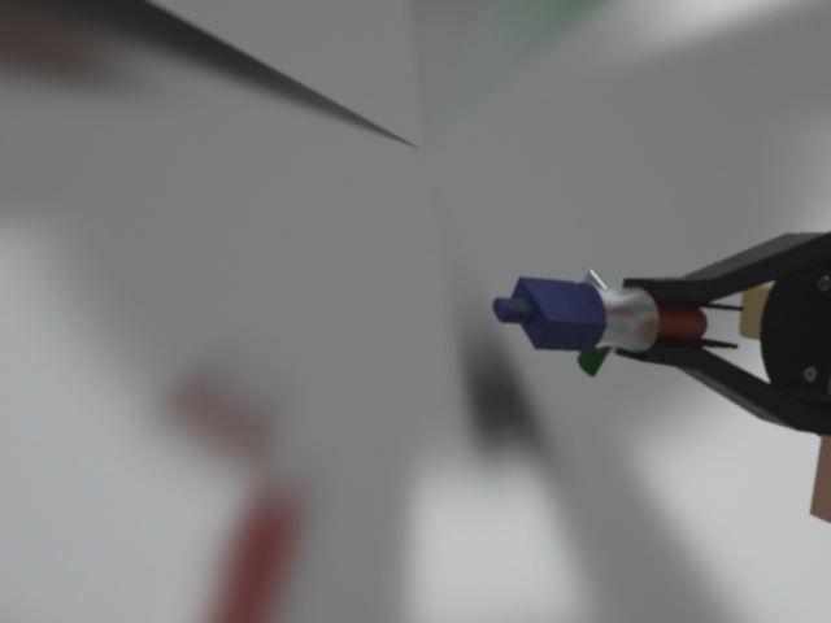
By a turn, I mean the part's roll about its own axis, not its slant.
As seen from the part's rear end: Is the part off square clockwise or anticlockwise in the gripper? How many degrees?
31° anticlockwise

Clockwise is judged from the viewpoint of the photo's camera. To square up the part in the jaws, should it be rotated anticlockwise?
yes

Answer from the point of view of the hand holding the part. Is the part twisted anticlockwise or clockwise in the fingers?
anticlockwise

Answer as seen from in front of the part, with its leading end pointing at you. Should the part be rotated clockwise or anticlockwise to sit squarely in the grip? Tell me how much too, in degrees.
31° anticlockwise
